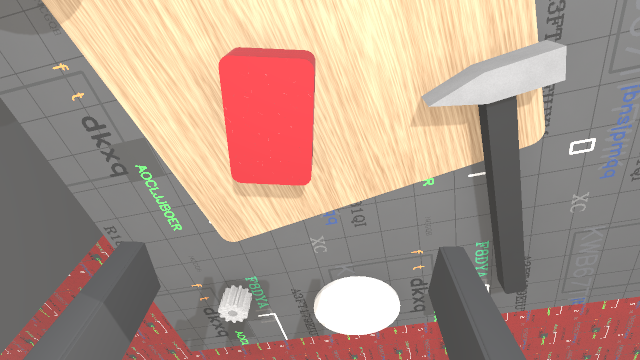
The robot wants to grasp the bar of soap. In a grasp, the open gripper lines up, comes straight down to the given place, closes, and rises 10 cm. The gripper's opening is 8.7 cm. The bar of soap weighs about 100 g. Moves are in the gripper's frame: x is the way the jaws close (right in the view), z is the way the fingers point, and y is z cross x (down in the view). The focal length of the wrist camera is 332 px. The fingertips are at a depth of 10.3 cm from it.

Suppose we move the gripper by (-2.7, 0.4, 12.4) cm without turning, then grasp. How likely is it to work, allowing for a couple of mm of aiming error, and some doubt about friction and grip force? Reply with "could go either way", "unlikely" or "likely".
unlikely
